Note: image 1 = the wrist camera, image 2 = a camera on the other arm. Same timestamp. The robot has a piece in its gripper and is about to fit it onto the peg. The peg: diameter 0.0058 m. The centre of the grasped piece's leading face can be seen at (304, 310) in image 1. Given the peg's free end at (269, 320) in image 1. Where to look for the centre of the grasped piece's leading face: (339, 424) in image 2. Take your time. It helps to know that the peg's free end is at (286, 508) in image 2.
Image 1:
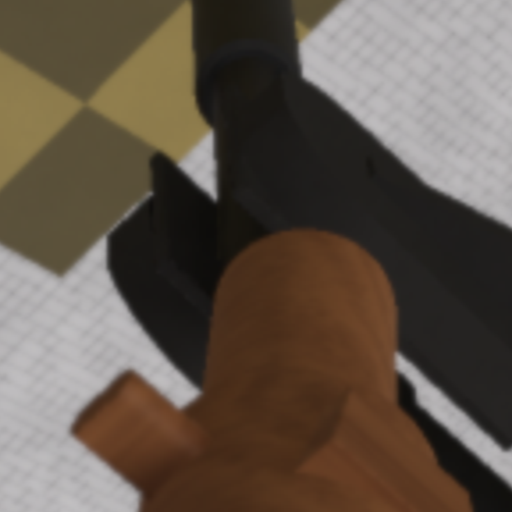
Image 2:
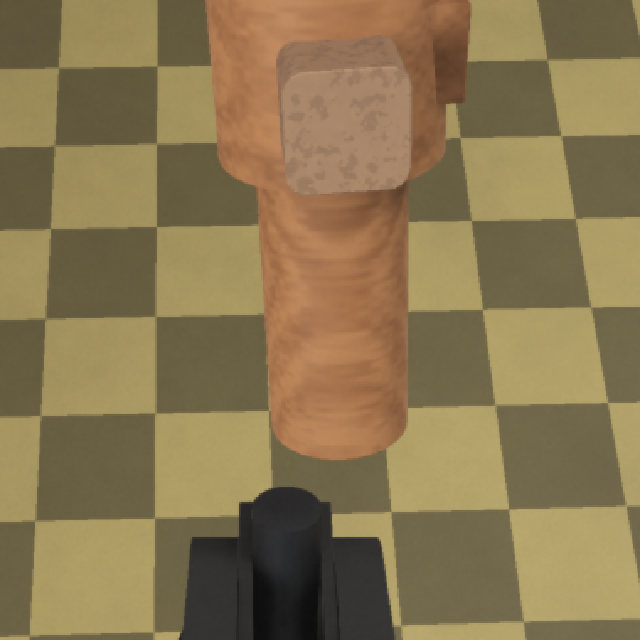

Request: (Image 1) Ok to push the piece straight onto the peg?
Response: Not yet. Tilt the piece's back end 4° to the right, pivoting on its leading end. Move the piece 2 mm to the left and 4 mm away from the viewer. Then push it straight on.
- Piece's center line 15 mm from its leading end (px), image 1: (296, 431)
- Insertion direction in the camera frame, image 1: [-0.01, -0.51, 0.86]
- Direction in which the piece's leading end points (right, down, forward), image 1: [0.07, -0.51, 0.86]
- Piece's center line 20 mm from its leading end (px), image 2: (332, 187)
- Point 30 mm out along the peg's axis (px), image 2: (292, 167)
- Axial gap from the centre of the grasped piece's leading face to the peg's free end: 7 mm
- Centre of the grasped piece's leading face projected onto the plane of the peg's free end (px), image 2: (336, 495)
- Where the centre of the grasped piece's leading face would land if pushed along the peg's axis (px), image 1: (298, 259)
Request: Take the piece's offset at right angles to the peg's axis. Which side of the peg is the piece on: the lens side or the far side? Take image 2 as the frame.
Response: the far side
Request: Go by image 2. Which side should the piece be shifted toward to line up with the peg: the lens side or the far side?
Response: the lens side
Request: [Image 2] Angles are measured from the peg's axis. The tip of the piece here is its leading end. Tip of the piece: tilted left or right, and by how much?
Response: Right by 4°
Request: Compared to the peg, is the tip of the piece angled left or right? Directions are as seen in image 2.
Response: Right.
